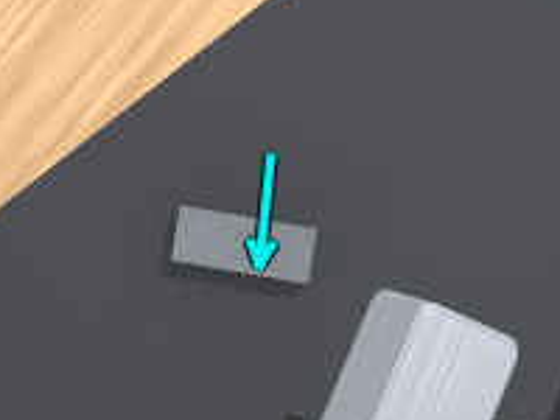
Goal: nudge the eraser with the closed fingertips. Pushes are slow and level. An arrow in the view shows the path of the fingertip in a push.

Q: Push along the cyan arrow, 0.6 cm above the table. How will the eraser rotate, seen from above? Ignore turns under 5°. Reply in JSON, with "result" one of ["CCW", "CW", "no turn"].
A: {"result": "CW"}
